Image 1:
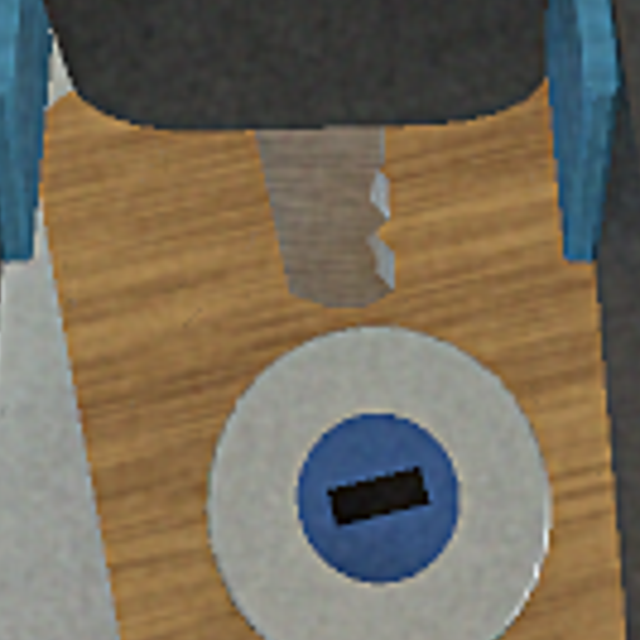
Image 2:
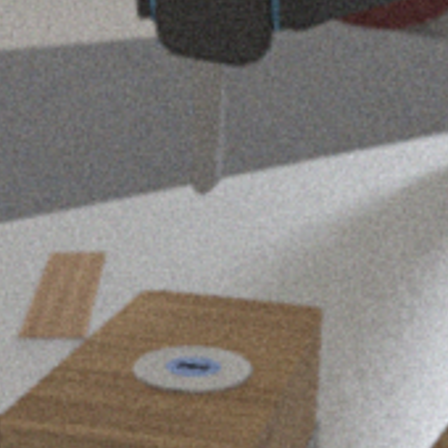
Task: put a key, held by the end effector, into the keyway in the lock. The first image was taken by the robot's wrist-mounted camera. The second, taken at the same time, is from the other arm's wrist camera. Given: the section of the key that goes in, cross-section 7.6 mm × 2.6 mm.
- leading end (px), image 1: [347, 289]
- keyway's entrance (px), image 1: [378, 497]
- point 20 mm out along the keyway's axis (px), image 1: [383, 434]
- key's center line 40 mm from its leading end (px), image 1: [303, 25]
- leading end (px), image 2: [202, 192]
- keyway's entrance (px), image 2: [193, 366]
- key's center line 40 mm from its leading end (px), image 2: [213, 15]
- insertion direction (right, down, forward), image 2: [-0.06, 0.97, 0.24]
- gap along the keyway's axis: 44 mm
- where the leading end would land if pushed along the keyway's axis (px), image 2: [196, 373]
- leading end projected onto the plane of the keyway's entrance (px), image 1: [343, 451]
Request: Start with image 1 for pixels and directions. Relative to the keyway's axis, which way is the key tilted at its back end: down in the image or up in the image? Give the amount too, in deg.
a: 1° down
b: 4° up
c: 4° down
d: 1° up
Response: b
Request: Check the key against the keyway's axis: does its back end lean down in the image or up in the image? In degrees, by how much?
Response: up, 4°
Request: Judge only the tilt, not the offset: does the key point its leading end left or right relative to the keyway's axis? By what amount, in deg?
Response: right, 4°
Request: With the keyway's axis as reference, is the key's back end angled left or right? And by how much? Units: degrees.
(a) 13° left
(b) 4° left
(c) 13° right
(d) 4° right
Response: b
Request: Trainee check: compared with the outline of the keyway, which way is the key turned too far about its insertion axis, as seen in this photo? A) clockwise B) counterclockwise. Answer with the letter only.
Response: A
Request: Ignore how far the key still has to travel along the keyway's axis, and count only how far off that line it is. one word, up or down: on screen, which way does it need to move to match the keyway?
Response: down
